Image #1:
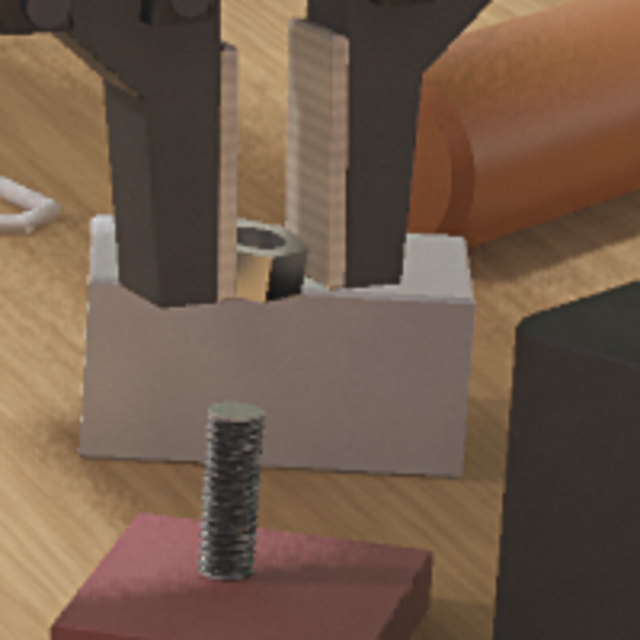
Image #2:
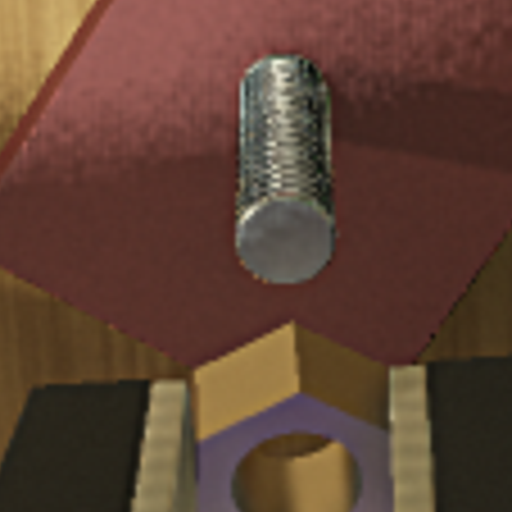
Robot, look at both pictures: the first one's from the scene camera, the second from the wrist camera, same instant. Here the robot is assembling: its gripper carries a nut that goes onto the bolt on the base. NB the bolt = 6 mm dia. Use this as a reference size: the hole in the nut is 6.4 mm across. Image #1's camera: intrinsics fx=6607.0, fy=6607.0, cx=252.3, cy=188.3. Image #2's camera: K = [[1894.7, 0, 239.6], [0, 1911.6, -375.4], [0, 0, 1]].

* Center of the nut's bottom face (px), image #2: (289, 408)
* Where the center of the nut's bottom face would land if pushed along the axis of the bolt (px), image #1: (239, 412)
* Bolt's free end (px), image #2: (285, 242)
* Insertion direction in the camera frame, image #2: [0.02, -0.26, 0.97]
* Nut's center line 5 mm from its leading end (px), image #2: (296, 483)
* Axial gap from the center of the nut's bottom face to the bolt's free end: 13.4 mm
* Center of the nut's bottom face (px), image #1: (247, 285)
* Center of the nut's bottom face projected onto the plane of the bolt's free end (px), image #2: (287, 254)
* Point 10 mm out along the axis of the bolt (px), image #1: (242, 315)

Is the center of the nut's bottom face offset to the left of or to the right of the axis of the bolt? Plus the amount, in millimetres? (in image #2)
Right, 0.1 mm
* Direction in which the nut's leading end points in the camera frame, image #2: [-0.05, -0.34, 0.94]
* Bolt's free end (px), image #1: (236, 410)

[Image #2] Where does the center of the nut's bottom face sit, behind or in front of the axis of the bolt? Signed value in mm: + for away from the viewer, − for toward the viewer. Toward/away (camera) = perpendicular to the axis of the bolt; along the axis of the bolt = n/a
0.8

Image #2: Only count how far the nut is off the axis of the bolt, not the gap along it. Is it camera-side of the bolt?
No.
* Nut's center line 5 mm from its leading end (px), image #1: (254, 238)
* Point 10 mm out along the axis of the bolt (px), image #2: (287, 351)
